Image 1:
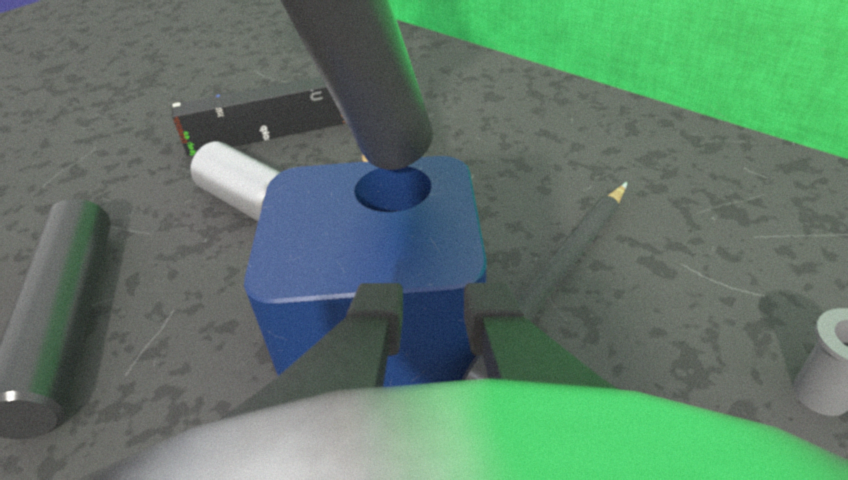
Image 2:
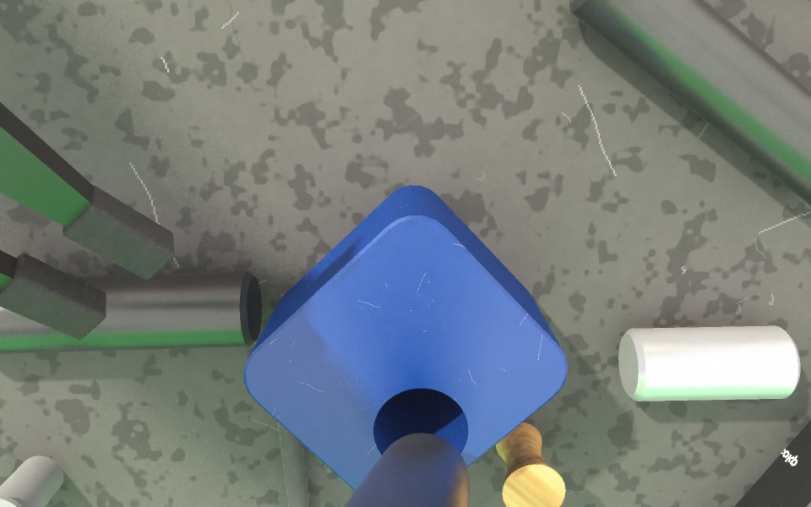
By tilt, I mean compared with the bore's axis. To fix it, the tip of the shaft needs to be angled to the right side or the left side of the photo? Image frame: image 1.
It needs to be angled to the left side.
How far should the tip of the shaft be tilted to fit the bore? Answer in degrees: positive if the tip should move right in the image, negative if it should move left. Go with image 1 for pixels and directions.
-11°
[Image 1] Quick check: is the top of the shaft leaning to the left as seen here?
Yes.
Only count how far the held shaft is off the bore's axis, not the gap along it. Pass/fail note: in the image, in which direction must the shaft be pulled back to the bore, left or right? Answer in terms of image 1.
Left
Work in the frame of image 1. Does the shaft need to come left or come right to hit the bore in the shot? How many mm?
Left, 3.8 mm
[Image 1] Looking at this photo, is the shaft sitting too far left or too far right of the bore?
It's sitting too far right.
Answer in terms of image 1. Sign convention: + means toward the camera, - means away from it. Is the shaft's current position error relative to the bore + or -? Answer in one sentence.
The error is -.
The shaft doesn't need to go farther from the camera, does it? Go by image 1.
No, it doesn't.
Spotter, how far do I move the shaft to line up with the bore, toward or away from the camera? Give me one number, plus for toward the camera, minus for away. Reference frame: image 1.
+3.9 mm
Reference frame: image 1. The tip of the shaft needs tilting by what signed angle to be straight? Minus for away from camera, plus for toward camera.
+19°
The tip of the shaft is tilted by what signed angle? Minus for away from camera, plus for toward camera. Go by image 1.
-19°
